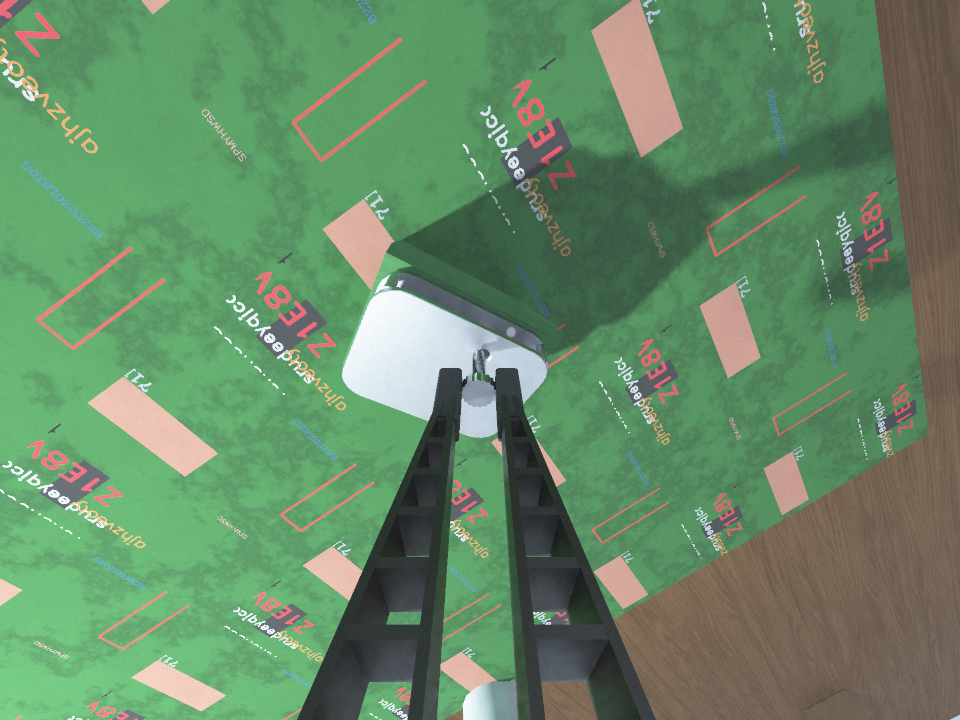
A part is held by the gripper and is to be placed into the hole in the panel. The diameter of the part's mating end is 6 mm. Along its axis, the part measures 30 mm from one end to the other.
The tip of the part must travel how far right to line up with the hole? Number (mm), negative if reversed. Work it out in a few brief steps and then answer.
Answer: Tip at x=478, y=354, hole at x=483, y=355
Gap along the axis ≈ 4.0 mm
Pushed straight in, it lands at x=479, y=349
Its miss has a component of 4.4 px left
Scale that way ≈ 2.04 px/mm
Offset = 4.4 / 2.04 = 2.2 mm
Final answer: +2.2
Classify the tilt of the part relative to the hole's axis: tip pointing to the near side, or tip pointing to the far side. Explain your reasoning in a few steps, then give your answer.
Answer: Tip at x=478, y=354
20 mm back along its center line: x=478, y=379
If it were straight, that would be at x=477, y=382
The difference has a component of 2.9 px to the near side
At about 1.72 px/mm, that's 2.9 / 1.72 = 1.7 mm
Its rear end leans asin(1.7 / 20) = 5° that way, so its tip points to the far side
Final answer: far side
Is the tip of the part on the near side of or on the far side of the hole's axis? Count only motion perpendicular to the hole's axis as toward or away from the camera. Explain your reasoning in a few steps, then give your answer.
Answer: Tip at x=478, y=354, hole at x=483, y=355
Gap along the axis ≈ 4.0 mm
Pushed straight in, it lands at x=479, y=349
Its miss has a component of 6.5 px to the near side
Scale that way ≈ 1.62 px/mm
Offset = 6.5 / 1.62 = 4.0 mm
Final answer: near side
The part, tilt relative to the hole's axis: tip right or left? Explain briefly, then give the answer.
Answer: Tip at x=478, y=354
20 mm back along its center line: x=478, y=379
If it were straight, that would be at x=477, y=382
The difference has a component of 1.3 px right
At about 2.32 px/mm, that's 1.3 / 2.32 = 0.6 mm
Its rear end leans asin(0.6 / 20) = 2° that way, so its tip points left
Final answer: left
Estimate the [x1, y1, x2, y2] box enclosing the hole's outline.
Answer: [476, 350, 489, 361]
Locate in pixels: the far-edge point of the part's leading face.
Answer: x=478, y=359
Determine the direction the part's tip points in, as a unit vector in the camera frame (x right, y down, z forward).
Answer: [0.00, -0.56, 0.83]
